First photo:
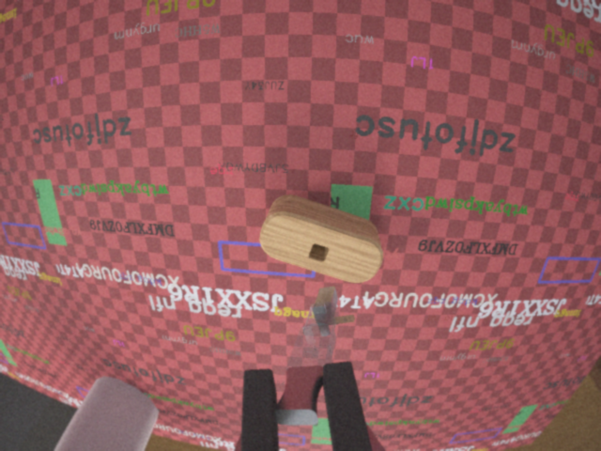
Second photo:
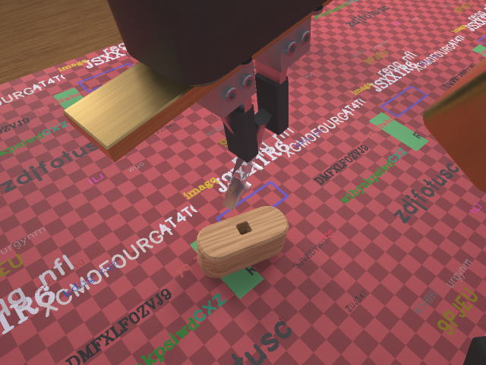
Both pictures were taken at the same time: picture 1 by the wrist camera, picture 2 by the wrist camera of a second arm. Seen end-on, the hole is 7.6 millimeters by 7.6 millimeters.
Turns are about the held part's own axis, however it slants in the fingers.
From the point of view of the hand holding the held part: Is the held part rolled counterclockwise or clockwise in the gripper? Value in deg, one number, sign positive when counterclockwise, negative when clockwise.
+10.8
